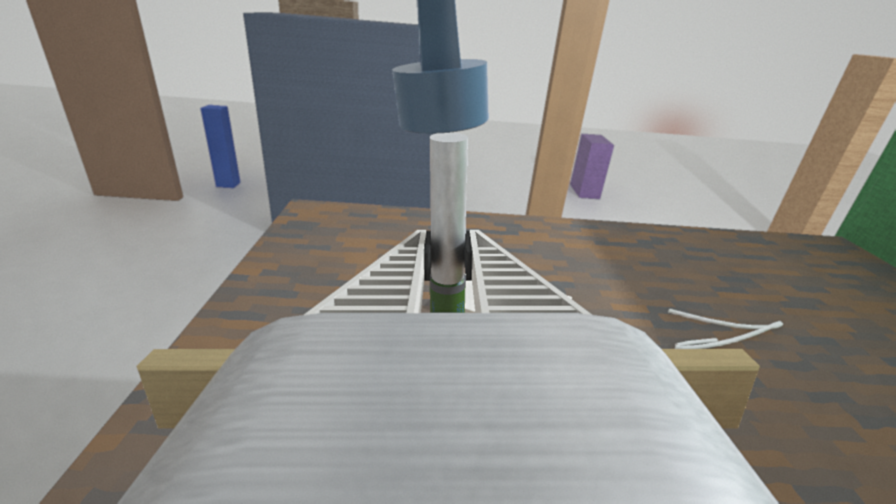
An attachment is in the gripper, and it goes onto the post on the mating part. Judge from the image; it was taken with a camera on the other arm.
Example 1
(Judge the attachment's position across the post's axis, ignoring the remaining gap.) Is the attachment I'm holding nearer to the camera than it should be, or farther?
It's nearer than it should be.
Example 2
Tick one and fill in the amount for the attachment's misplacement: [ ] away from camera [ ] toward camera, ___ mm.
Toward camera, 29.8 mm
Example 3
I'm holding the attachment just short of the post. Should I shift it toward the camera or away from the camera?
I should shift it away from the camera.
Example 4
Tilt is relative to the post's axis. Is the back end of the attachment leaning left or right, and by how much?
Left, 5°
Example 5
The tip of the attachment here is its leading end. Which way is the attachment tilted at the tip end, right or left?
Right
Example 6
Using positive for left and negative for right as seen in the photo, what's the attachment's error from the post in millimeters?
+1.2 mm
